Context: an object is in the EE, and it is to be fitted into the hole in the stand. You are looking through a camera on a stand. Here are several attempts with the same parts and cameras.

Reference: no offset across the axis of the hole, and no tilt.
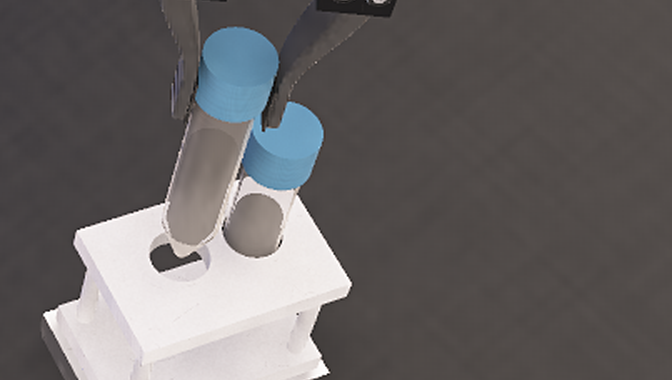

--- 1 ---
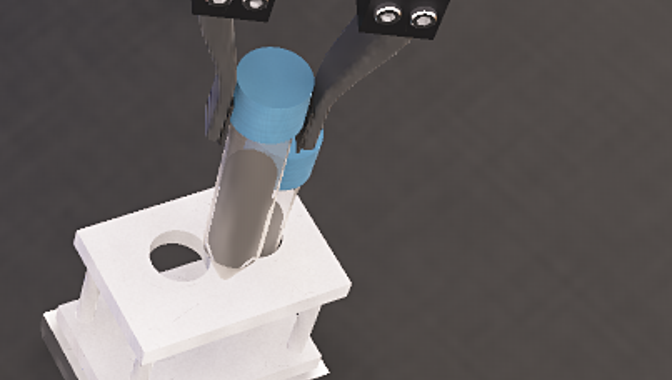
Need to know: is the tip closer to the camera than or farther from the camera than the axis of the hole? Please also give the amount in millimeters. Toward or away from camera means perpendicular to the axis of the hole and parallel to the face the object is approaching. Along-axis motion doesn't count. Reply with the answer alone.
closer, 7.2 mm

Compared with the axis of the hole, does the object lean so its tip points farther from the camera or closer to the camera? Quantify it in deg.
farther, 1°

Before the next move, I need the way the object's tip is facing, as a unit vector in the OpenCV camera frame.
[-0.10, 0.59, 0.80]

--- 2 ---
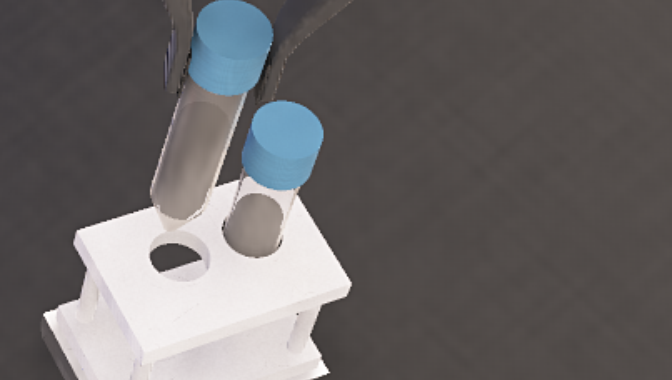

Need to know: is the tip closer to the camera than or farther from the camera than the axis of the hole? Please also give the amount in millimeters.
farther, 0.9 mm

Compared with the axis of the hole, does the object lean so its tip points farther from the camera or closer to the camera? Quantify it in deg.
0°

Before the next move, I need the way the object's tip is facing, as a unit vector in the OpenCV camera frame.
[-0.16, 0.58, 0.80]

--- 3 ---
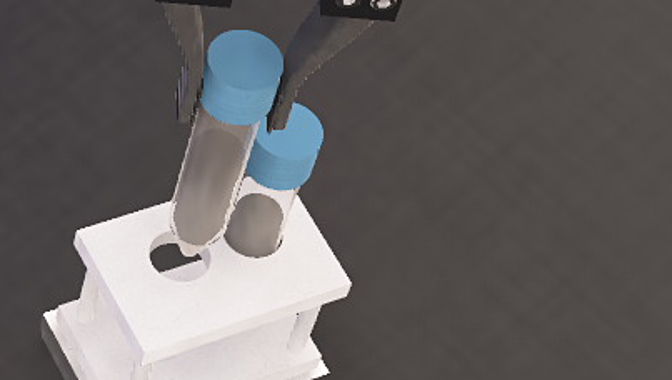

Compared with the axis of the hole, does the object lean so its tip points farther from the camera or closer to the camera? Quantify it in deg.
farther, 1°

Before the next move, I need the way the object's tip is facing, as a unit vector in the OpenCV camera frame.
[-0.13, 0.58, 0.81]

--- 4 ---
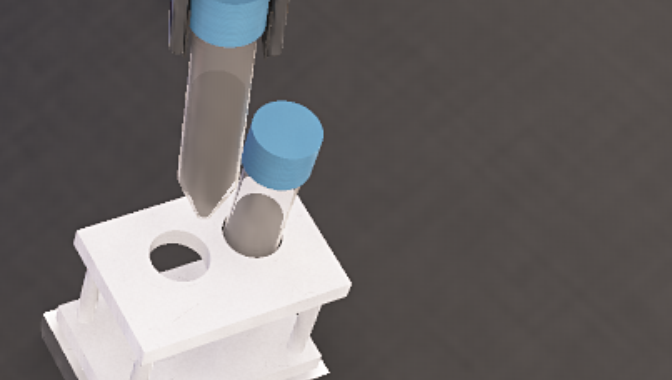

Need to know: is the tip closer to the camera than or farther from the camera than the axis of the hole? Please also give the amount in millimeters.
closer, 3.4 mm

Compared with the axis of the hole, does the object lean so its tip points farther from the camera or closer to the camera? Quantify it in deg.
closer, 5°

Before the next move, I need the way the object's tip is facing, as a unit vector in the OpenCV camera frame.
[-0.04, 0.68, 0.73]

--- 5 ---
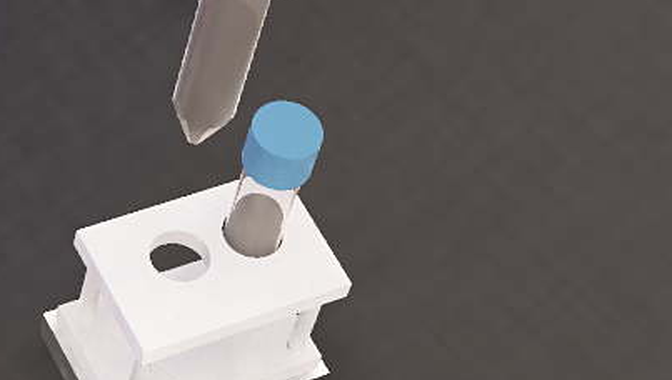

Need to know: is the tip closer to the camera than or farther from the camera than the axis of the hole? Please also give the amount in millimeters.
closer, 9.5 mm

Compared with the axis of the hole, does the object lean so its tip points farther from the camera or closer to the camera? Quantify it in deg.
0°

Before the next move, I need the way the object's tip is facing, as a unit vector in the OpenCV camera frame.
[-0.14, 0.59, 0.80]

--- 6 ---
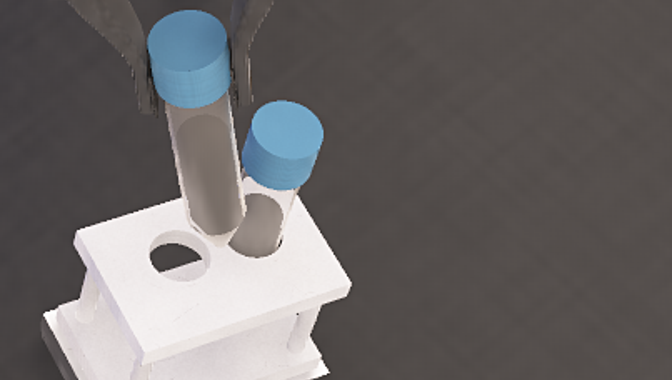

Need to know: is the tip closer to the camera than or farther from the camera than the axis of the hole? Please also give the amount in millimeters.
closer, 5.5 mm

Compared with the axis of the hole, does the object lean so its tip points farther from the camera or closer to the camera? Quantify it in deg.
farther, 5°

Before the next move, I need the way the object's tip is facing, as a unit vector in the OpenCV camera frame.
[0.14, 0.59, 0.80]
